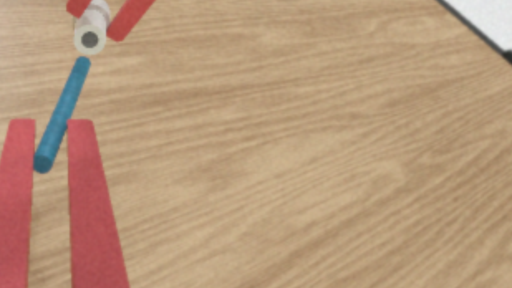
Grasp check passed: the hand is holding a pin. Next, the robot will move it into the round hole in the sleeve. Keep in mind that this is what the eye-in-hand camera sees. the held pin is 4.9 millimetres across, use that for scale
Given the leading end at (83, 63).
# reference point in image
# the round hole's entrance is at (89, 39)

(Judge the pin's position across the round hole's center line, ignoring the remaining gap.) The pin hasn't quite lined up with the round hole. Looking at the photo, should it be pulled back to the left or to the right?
It should be pulled back to the right.
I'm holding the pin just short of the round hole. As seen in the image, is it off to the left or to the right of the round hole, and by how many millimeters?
To the left, 2 mm
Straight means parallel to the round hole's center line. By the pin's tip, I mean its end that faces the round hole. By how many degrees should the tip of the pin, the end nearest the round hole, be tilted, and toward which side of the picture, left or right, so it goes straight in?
7° to the left
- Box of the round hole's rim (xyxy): [80, 31, 98, 48]
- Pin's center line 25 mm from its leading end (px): (69, 95)
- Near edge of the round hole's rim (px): (90, 31)
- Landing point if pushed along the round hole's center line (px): (85, 39)
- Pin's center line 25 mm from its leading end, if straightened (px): (80, 96)
